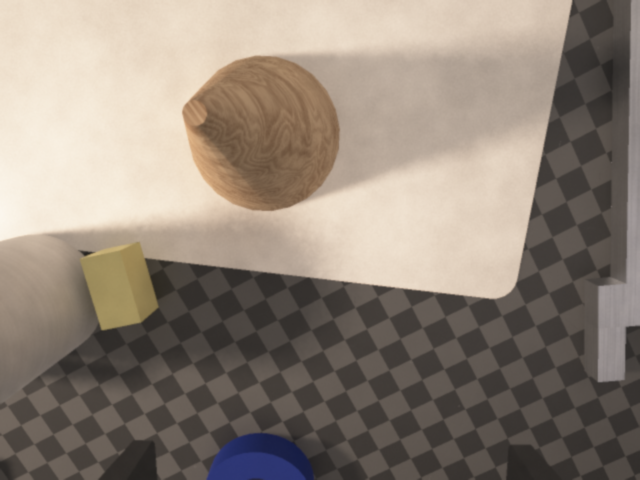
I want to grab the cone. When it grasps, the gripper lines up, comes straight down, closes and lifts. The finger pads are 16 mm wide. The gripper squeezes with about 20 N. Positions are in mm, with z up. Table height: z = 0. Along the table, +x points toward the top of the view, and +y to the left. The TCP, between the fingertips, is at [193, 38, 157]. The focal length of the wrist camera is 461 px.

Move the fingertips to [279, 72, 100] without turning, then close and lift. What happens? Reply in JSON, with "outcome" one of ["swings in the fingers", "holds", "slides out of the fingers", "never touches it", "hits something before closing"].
{"outcome": "holds"}

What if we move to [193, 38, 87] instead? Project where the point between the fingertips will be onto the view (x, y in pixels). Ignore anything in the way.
[330, 349]
